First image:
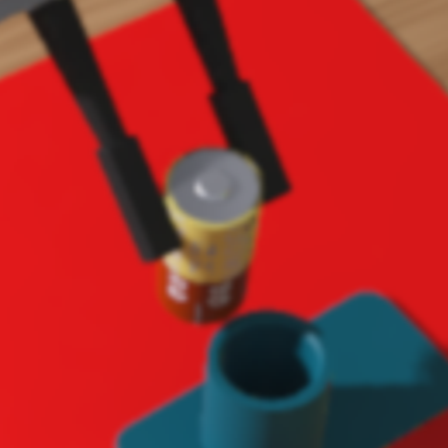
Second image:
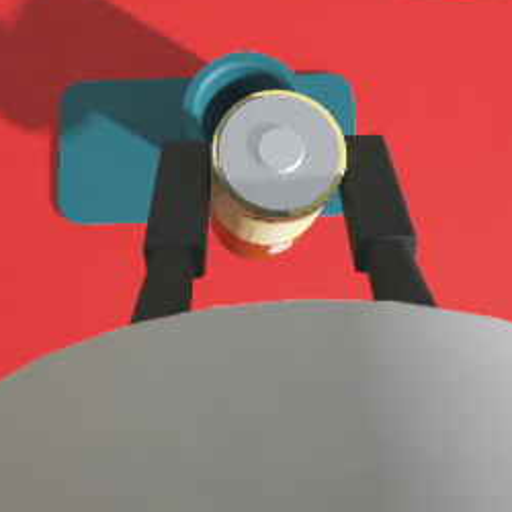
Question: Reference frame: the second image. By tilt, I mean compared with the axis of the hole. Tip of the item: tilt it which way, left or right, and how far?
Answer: 3° to the right
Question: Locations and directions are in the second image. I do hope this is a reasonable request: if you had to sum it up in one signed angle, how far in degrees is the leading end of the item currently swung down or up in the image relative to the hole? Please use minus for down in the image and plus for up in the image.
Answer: -7°
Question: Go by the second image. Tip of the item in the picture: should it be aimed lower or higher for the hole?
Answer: higher
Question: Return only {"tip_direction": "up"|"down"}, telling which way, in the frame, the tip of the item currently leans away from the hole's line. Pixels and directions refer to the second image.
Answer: {"tip_direction": "down"}
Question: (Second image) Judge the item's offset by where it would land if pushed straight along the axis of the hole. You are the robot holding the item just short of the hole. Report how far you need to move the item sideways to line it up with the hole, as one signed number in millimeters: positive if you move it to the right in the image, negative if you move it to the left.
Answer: -3.1 mm
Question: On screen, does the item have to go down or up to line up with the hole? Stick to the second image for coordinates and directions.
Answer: Up
